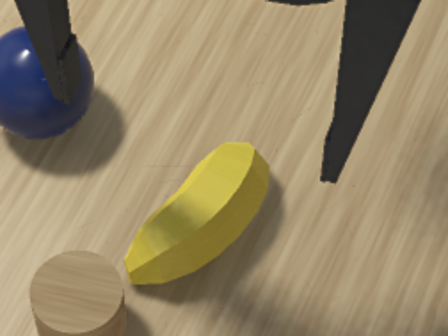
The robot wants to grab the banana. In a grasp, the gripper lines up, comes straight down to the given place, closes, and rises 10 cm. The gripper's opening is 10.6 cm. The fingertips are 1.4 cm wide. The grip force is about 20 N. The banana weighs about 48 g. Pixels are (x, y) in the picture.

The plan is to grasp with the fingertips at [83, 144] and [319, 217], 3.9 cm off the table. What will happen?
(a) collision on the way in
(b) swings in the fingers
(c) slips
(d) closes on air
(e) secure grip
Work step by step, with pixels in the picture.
Way in: clear.
Between the pads: nothing. They close 0.9 cm short of it.
Answer: d
